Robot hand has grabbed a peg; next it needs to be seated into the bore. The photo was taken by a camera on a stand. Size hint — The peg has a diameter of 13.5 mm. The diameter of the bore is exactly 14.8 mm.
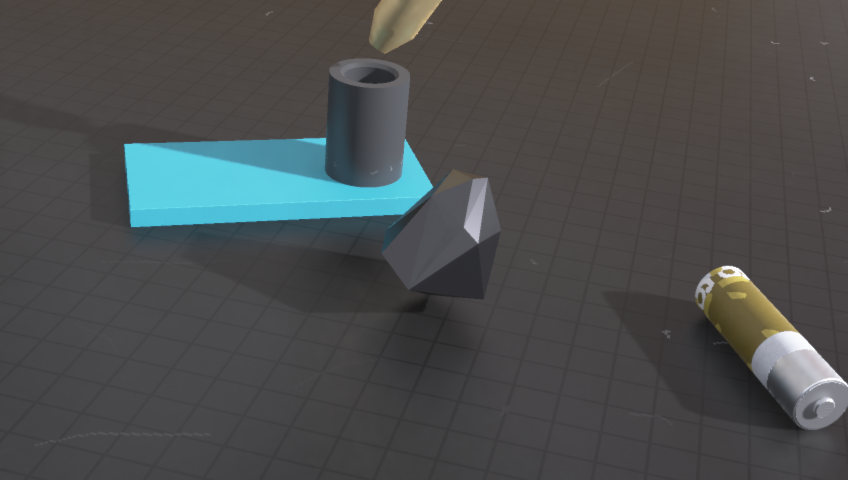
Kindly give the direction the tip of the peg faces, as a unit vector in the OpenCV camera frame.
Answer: [-0.59, 0.73, 0.35]
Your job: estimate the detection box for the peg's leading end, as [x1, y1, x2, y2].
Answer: [368, 39, 386, 53]
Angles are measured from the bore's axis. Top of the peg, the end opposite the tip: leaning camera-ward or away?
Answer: Away
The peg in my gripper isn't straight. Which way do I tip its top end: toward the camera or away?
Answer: Toward the camera.
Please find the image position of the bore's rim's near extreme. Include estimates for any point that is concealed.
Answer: [369, 82]
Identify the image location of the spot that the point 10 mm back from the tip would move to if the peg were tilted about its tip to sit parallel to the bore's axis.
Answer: [379, 12]
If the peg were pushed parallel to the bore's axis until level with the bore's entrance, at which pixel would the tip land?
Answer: [375, 72]
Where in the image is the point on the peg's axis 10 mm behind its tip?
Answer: [398, 18]
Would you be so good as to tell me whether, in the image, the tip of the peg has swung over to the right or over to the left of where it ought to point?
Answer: It has swung 31.4° over to the left.
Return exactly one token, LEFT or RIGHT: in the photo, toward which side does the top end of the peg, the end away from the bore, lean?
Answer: RIGHT
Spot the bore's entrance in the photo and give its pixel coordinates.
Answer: [369, 72]
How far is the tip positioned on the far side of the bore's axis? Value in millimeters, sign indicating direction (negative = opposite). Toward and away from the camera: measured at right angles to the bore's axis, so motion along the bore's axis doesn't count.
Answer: 0.6
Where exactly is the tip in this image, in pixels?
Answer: [377, 46]
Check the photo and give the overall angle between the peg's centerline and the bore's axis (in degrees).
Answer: 31.5
